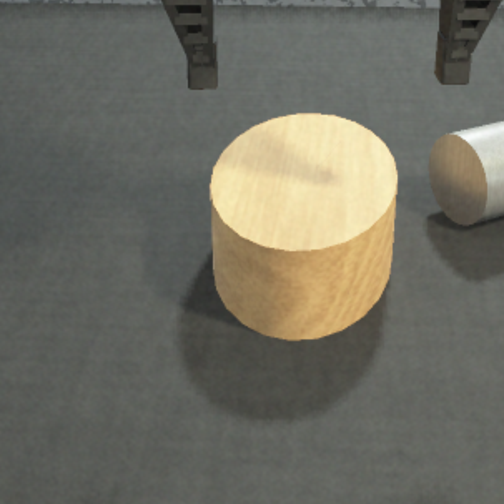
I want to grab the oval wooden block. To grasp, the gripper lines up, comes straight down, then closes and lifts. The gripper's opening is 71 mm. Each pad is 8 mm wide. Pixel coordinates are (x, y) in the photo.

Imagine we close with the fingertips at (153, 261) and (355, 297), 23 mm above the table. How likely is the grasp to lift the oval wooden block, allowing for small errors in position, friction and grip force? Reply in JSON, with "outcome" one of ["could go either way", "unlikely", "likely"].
{"outcome": "unlikely"}
